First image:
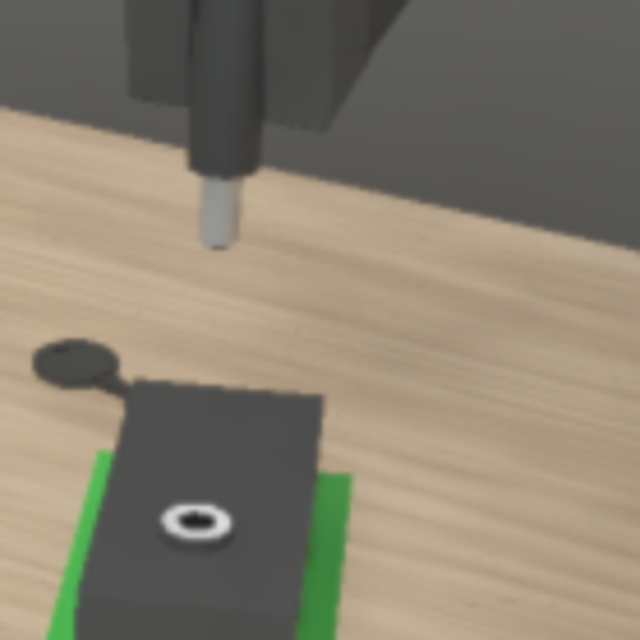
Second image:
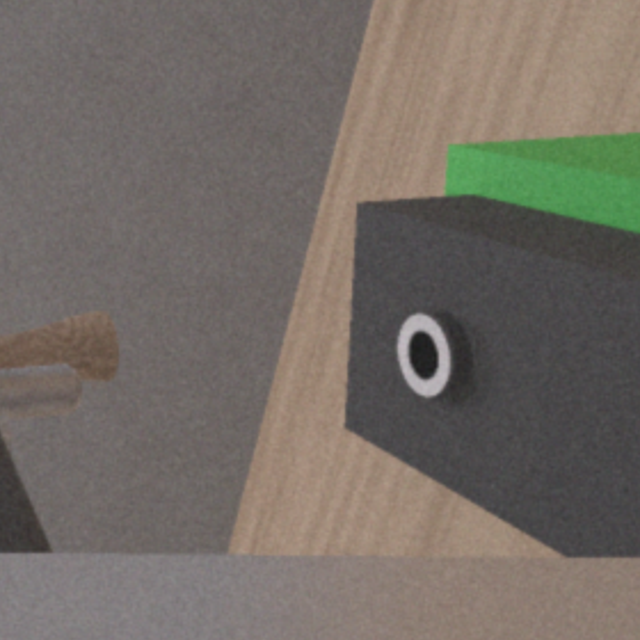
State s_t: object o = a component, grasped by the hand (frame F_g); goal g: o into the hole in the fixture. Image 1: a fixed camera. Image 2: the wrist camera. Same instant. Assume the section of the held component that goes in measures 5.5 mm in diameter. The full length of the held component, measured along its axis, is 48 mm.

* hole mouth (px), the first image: (196, 521)
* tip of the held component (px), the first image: (217, 243)
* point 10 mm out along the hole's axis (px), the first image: (201, 458)
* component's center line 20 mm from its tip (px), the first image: (227, 97)
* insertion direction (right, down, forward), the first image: [-0.01, 0.82, 0.58]
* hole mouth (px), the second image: (423, 355)
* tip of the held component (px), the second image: (75, 388)
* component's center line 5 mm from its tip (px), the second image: (31, 392)
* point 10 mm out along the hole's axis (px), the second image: (343, 362)
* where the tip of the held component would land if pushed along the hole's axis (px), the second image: (423, 355)
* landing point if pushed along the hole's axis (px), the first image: (197, 521)
